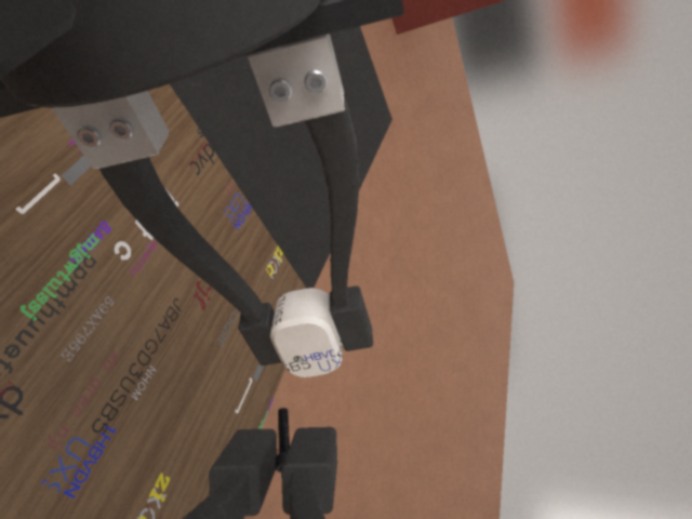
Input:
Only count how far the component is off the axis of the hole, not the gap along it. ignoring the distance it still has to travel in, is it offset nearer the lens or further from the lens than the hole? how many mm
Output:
nearer the lens, 9.8 mm

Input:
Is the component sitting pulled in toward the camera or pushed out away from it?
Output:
Pulled in toward the camera, 9.8 mm.

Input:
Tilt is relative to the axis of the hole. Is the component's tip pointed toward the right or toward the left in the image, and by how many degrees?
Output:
Toward the left, 8°

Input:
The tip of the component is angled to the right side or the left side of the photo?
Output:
It is angled to the left side.

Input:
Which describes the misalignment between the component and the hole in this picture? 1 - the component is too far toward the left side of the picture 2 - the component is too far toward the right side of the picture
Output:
1

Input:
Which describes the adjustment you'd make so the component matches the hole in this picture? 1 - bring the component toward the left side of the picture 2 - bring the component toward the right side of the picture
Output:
2

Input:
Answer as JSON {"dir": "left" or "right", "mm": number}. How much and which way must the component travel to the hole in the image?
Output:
{"dir": "right", "mm": 2.7}
